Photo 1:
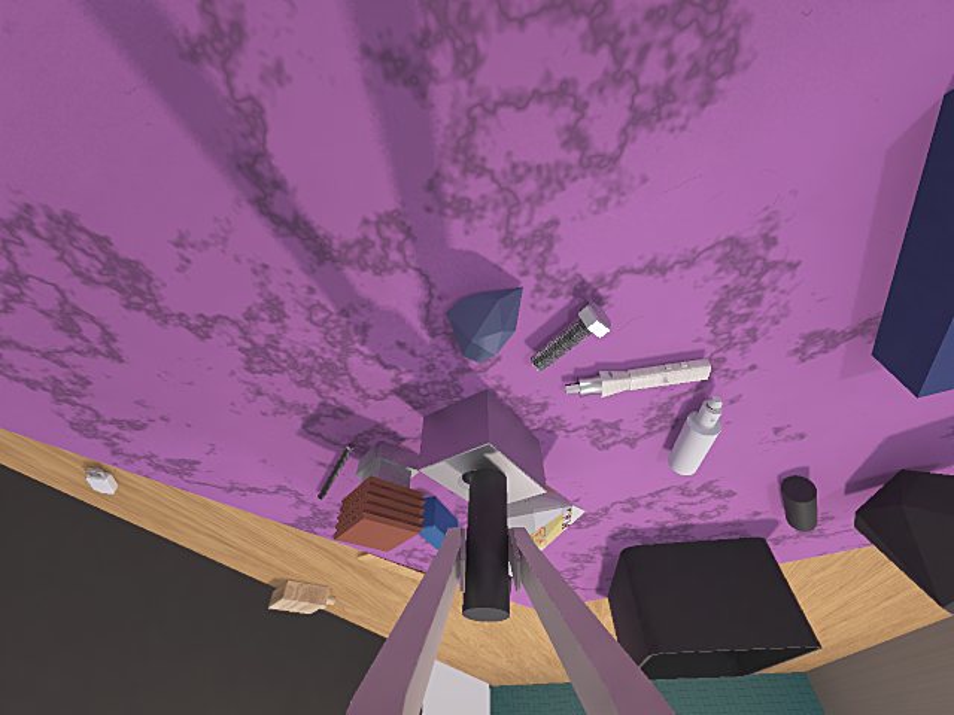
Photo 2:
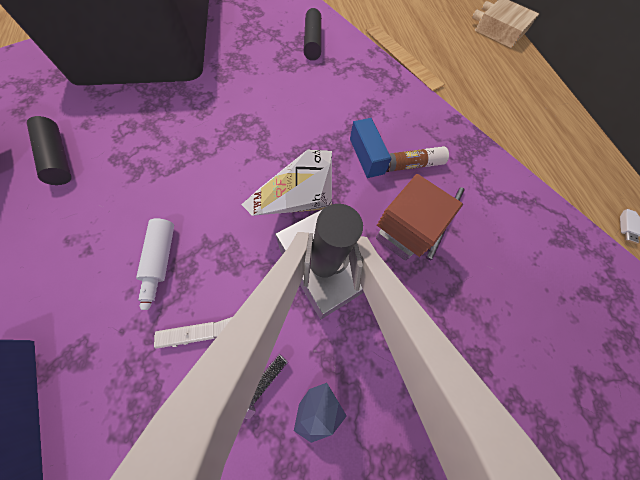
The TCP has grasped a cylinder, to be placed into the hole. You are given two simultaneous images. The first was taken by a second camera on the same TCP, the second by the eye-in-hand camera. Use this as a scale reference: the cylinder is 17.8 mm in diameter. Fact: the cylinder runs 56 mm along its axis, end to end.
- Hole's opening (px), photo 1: (480, 481)
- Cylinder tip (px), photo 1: (488, 478)
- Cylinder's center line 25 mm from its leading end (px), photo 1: (487, 530)
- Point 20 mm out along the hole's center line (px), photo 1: (481, 522)
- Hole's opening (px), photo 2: (331, 256)
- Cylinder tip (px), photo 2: (324, 262)
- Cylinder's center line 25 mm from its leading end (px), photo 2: (329, 249)
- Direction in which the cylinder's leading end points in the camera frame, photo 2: [-0.09, 0.33, 0.94]
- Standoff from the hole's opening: 1 mm
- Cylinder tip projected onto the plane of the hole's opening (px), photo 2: (324, 262)
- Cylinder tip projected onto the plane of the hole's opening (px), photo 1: (488, 477)

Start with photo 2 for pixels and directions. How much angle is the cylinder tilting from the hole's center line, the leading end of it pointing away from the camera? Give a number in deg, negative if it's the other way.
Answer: +2.4

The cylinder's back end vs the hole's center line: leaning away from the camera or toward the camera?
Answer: Toward

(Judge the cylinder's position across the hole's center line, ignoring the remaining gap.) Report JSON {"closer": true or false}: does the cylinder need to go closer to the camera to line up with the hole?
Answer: {"closer": false}

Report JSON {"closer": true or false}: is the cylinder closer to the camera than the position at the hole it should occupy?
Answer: {"closer": true}

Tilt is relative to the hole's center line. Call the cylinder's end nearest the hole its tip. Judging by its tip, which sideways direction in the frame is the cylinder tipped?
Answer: Left

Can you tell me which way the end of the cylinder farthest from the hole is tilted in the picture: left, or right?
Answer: Right
